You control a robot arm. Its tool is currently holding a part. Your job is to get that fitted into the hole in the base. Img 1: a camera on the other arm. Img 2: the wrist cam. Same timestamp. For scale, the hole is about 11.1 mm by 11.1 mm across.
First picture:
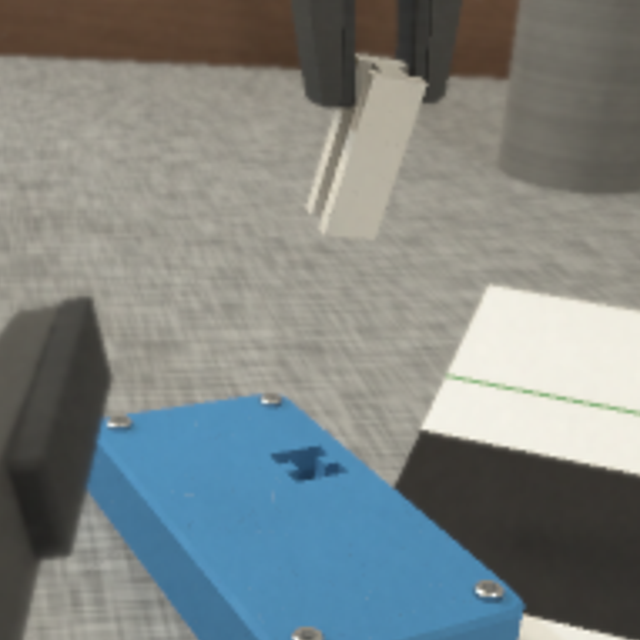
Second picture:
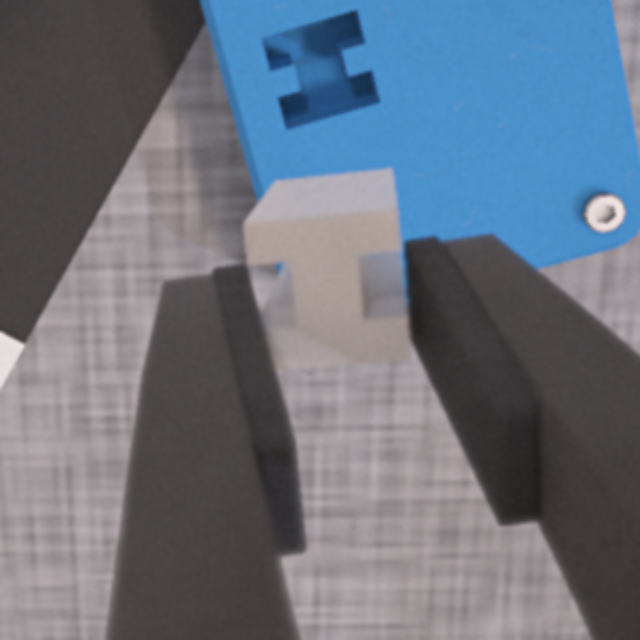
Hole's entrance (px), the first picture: (308, 463)
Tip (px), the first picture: (340, 223)
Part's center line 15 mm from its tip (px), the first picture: (364, 148)
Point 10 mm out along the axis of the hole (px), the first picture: (313, 414)
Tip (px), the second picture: (339, 232)
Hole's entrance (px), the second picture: (321, 70)
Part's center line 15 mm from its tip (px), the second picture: (333, 258)
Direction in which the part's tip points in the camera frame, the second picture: [0.19, -0.18, 0.97]
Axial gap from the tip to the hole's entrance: 45.3 mm
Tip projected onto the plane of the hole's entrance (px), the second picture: (296, 112)
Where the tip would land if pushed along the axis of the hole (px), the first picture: (316, 450)
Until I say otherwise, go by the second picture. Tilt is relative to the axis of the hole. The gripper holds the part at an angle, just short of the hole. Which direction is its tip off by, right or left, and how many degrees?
Right, 8.1 degrees
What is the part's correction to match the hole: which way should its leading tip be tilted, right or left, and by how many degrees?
Left, 8.1 degrees
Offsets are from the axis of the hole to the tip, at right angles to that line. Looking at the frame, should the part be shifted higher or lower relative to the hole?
Higher
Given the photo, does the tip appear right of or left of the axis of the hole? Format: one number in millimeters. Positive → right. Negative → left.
-2.6
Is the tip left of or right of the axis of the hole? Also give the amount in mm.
2.6 mm left
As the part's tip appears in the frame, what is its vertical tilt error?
Tip tilted down
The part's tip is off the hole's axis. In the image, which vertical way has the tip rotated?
Down
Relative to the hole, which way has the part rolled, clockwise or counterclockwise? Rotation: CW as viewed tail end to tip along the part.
Clockwise
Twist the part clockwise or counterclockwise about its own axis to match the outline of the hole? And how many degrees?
8.9° counterclockwise
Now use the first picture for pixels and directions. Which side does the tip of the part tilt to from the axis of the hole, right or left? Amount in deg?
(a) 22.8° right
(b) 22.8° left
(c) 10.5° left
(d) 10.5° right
c
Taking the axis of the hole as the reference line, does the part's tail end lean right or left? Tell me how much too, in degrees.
10.5° right
